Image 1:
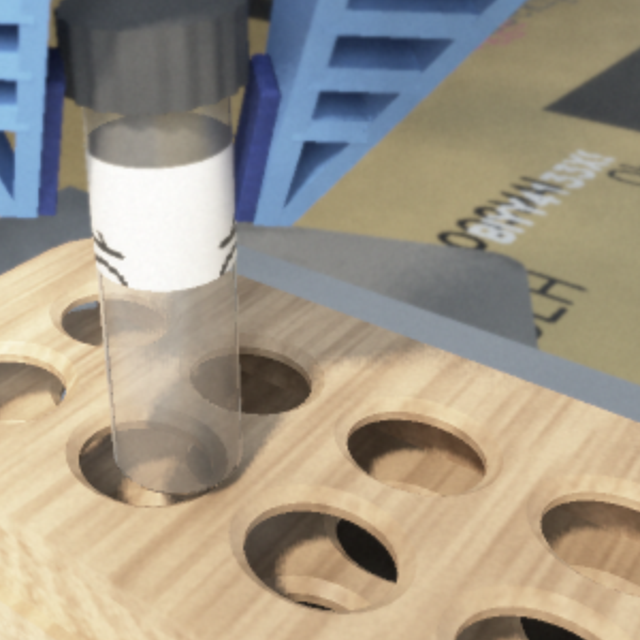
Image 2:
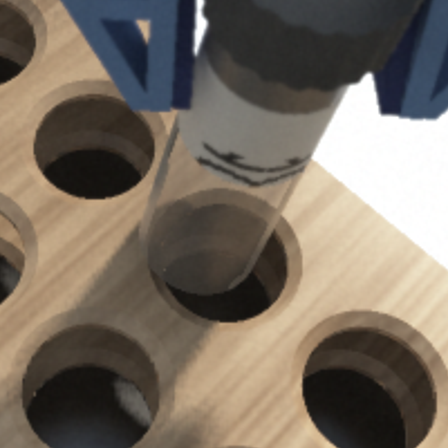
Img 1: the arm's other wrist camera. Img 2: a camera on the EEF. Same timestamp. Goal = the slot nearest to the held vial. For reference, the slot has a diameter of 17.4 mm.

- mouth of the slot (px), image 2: (225, 257)
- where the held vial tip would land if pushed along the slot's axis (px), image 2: (196, 244)
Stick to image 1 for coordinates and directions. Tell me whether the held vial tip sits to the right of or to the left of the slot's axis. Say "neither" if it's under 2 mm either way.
right
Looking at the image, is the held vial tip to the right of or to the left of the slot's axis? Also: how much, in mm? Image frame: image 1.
4.0 mm right
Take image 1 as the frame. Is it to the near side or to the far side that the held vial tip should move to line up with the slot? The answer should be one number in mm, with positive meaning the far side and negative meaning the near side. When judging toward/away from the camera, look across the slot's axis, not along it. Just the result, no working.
1.2
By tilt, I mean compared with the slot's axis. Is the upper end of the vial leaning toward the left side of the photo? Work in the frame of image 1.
Yes
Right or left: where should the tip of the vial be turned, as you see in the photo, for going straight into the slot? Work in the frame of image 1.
left
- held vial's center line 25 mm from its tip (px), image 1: (167, 286)
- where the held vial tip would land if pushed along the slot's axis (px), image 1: (177, 460)
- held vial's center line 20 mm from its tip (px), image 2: (230, 166)
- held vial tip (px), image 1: (177, 455)
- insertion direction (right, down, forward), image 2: [-0.07, 0.56, 0.82]
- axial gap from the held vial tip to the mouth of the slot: 0.8 mm
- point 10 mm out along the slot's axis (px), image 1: (148, 387)
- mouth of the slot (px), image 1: (146, 452)
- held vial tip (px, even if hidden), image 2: (197, 241)
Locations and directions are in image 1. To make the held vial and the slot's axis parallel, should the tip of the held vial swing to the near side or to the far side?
near side
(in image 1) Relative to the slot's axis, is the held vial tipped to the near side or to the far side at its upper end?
near side
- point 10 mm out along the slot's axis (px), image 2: (235, 223)
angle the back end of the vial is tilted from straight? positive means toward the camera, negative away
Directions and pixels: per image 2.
-3°
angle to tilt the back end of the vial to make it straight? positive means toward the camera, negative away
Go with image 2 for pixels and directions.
+3°
